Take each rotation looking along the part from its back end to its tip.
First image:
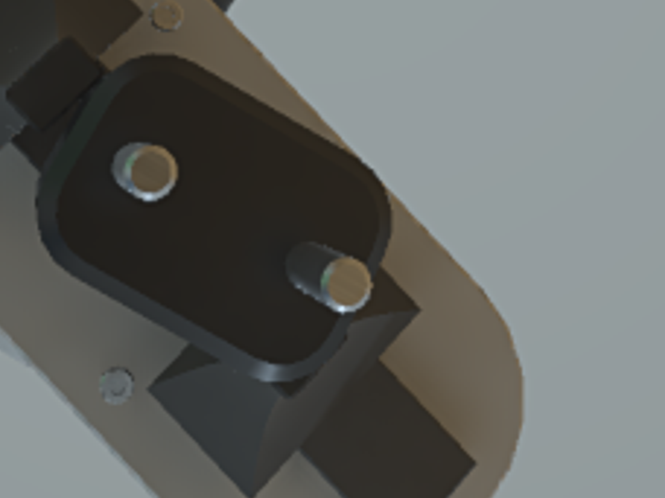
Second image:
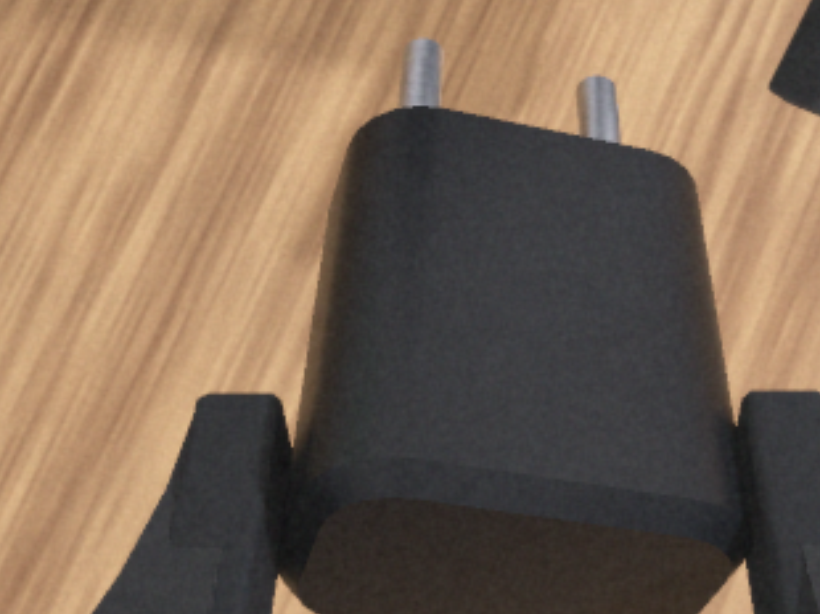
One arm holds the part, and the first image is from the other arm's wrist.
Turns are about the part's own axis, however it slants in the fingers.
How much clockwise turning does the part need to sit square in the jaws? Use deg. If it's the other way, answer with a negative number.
-16
